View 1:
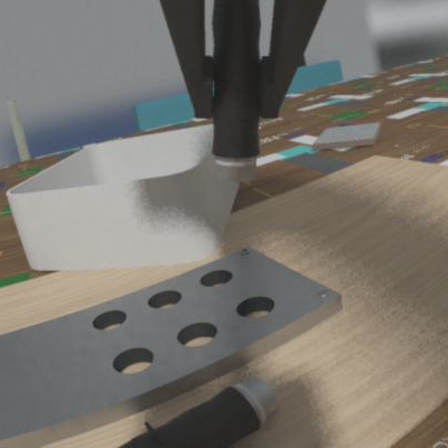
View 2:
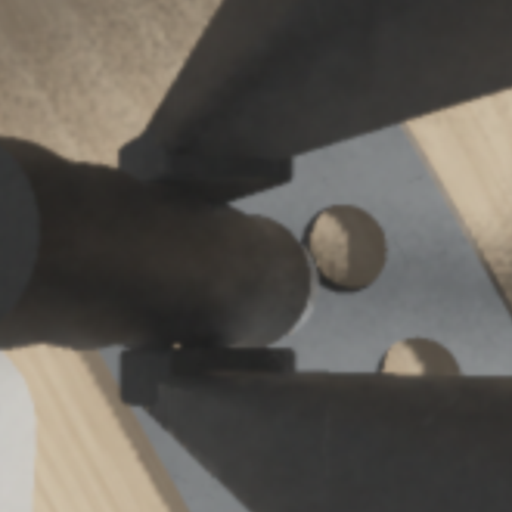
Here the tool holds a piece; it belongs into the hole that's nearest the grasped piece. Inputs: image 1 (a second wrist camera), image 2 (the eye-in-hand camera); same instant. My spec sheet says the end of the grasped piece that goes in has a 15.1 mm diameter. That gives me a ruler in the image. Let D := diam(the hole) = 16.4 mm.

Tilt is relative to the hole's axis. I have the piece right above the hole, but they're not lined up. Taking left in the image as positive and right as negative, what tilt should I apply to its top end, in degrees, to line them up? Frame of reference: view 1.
11°

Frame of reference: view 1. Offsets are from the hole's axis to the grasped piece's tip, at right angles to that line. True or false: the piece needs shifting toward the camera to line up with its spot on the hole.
False

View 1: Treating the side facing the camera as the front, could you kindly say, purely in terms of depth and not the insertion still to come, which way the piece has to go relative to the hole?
Toward the back

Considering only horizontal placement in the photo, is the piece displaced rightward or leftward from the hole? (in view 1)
It's displaced rightward.

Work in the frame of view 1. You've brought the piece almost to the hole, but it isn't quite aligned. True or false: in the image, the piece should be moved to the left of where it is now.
True
